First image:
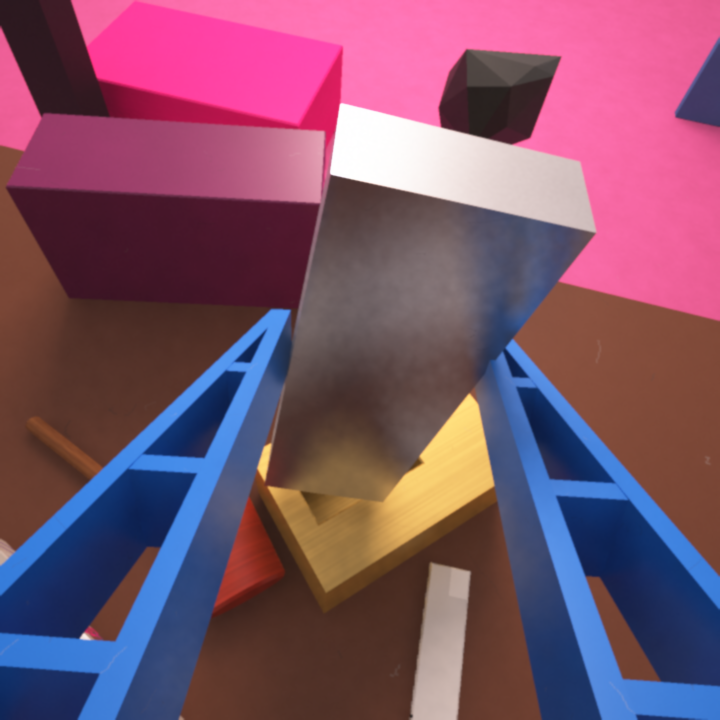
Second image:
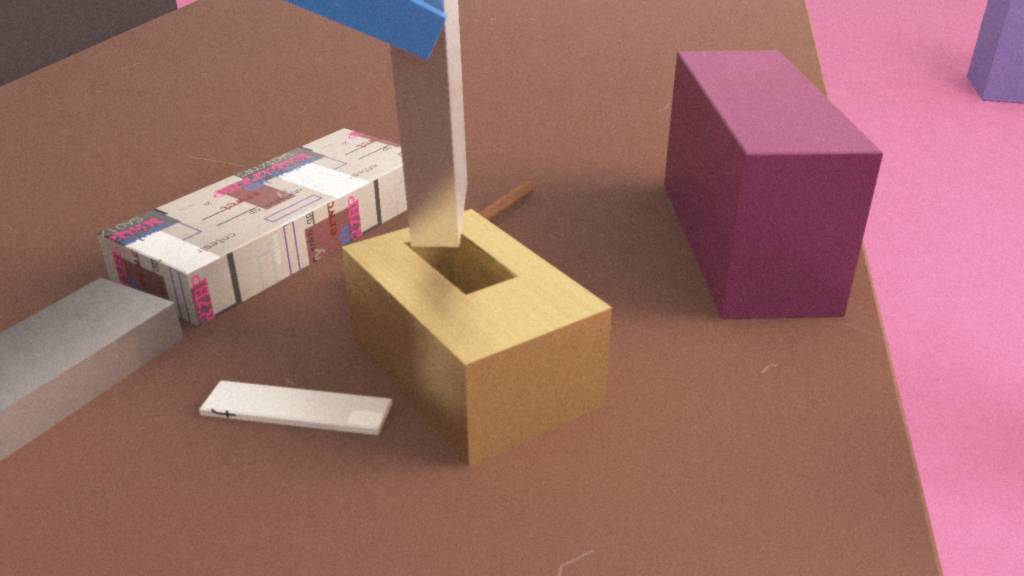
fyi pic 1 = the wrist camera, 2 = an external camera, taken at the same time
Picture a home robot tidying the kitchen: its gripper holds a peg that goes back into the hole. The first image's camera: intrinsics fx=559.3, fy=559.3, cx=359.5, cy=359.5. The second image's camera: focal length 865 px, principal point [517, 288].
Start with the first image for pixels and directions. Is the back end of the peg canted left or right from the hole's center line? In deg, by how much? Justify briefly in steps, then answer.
Leading end at [326, 470]
50 mm back along its center line: [359, 400]
If it were straight, that would be at [331, 396]
The difference has a component of 28.4 px right
At about 3.94 px/mm, that's 28.4 / 3.94 = 7.2 mm
Its back end leans asin(7.2 / 50) = 8° that way, so its leading end points left
Answer: 8° right

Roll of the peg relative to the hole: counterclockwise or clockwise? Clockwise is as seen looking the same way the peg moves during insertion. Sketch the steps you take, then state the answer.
Across its leading end, its midline runs from [268, 462] to [384, 479]
Matched to the hole, that would run from [274, 497] to [375, 446]
So it's rolled about 36° clockwise
Answer: Clockwise

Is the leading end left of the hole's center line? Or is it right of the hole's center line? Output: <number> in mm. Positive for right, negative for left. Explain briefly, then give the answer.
Leading end at [326, 470], hole at [357, 468]
Gap along the axis ≈ 12.0 mm
Pushed straight in, it lands at [326, 484]
Its miss has a component of 29.4 px left
Scale that way ≈ 2.86 px/mm
Offset = 29.4 / 2.86 = 10.3 mm
Answer: -10.3

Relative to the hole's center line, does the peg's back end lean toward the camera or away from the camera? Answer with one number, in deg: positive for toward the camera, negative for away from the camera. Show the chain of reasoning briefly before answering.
Leading end at [326, 470]
50 mm back along its center line: [359, 400]
If it were straight, that would be at [331, 396]
The difference has a component of 0.2 px away from the camera
At about 3.45 px/mm, that's 0.2 / 3.45 = 0.1 mm
Its back end leans asin(0.1 / 50) = 0° that way
Answer: 0

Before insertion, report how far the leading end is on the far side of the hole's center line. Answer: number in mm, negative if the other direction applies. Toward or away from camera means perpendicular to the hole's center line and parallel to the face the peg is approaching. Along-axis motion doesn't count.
-7.0

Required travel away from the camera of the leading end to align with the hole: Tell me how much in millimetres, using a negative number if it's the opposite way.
7.0

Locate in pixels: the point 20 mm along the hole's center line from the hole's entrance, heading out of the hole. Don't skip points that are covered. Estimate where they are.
[361, 445]

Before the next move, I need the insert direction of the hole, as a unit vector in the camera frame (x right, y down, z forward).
[-0.07, 0.54, 0.84]

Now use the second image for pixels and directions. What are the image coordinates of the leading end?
[440, 213]

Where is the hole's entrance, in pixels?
[458, 258]

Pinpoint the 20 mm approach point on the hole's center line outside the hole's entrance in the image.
[456, 205]

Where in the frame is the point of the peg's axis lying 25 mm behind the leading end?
[435, 150]

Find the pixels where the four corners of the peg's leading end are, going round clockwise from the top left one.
[424, 182], [467, 182], [458, 246], [411, 246]

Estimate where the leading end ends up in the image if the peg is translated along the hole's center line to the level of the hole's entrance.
[442, 243]
